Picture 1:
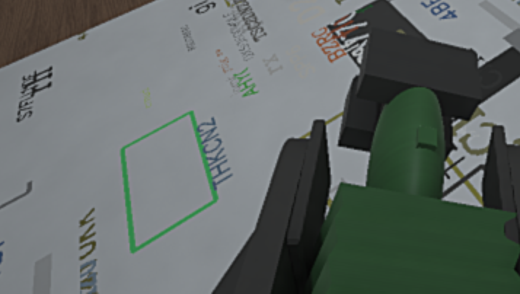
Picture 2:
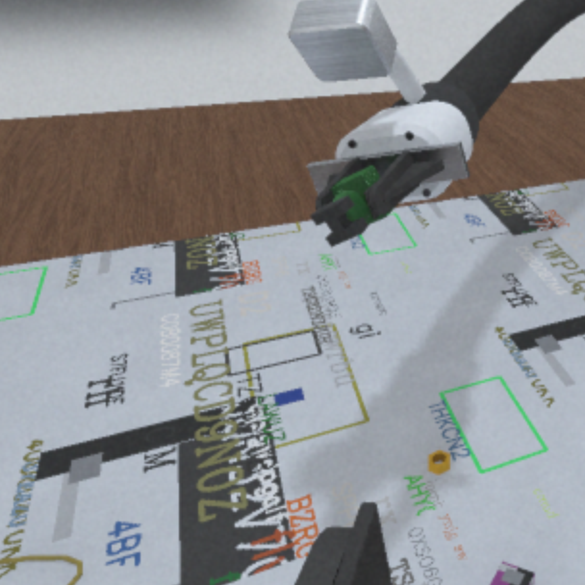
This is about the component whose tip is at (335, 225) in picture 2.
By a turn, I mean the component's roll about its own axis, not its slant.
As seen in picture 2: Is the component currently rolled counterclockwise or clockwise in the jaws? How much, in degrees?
counterclockwise, 15°
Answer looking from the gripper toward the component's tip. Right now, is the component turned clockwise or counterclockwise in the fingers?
clockwise
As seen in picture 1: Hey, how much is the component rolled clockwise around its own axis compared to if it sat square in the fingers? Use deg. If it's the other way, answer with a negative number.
15
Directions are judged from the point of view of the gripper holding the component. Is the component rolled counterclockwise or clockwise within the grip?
clockwise
